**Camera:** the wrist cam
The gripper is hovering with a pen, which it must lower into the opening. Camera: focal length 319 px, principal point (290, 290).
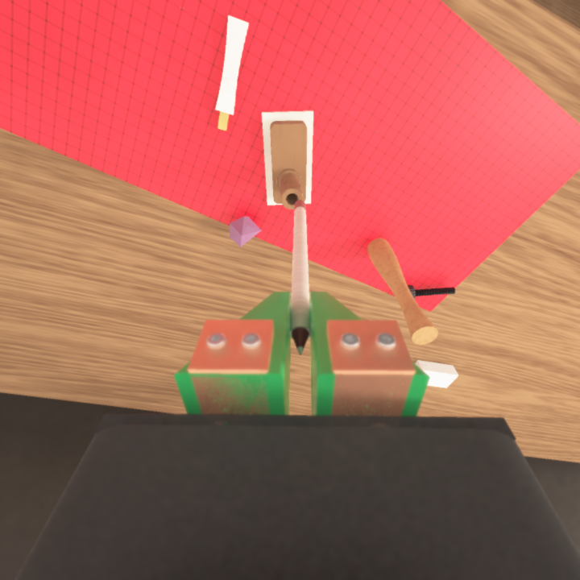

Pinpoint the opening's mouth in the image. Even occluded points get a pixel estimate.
(292, 199)
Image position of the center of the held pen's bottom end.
(300, 204)
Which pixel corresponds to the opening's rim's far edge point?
(293, 204)
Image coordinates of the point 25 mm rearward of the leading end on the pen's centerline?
(300, 219)
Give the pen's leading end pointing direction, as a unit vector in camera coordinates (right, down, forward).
[0.03, -0.58, 0.82]
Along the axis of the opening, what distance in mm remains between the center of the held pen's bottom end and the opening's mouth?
16.9 mm
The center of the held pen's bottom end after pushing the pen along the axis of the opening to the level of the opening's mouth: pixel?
(298, 194)
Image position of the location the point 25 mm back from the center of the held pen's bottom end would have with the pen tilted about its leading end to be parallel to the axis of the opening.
(303, 221)
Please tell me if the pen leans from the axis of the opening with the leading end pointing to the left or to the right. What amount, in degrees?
right, 4°
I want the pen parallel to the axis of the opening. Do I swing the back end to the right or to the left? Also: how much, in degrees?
right, 4°
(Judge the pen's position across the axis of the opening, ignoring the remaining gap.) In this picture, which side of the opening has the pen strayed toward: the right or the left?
It has strayed toward the right.
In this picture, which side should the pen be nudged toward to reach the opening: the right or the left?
It should be nudged toward the left.
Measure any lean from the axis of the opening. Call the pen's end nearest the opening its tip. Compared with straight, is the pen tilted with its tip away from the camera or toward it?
It's tilted with its tip away from the camera.
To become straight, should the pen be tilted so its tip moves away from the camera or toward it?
It should be tilted so its tip moves toward the camera.
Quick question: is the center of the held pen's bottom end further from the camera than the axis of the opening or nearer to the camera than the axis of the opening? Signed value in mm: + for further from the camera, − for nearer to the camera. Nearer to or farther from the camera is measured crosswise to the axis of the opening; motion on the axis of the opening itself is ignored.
-2.4
